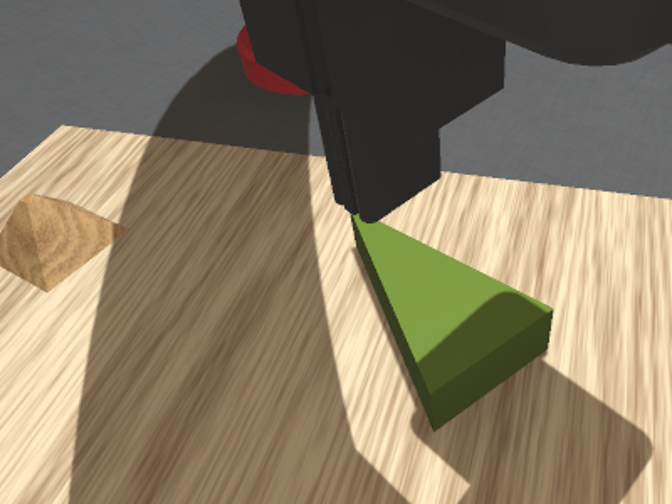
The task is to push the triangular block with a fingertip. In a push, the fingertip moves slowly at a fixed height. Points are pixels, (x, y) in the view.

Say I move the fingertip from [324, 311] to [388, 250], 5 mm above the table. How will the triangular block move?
It slides, and turns clockwise by about 30° (seen from above).
